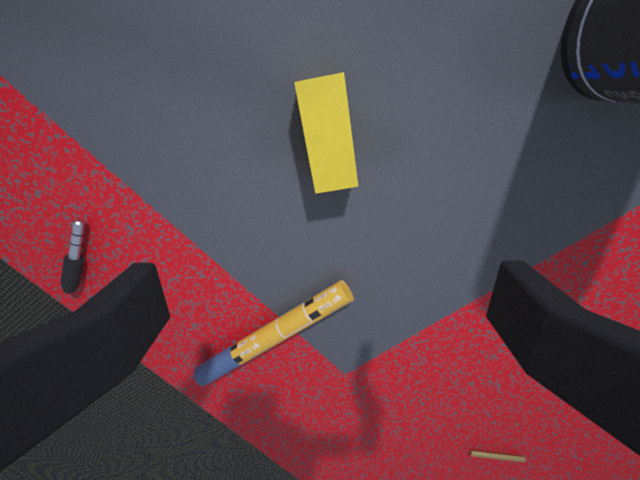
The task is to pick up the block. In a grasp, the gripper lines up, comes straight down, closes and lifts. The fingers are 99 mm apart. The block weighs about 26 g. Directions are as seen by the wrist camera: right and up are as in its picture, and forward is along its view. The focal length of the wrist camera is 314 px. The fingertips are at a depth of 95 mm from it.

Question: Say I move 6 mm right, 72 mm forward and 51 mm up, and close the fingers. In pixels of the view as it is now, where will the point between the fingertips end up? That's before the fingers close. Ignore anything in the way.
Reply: [334, 173]

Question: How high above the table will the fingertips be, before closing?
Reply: 18 mm

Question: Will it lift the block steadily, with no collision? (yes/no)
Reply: yes

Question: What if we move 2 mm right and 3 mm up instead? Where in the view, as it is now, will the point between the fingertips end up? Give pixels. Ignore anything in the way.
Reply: [331, 281]

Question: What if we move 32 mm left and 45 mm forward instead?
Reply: [253, 274]
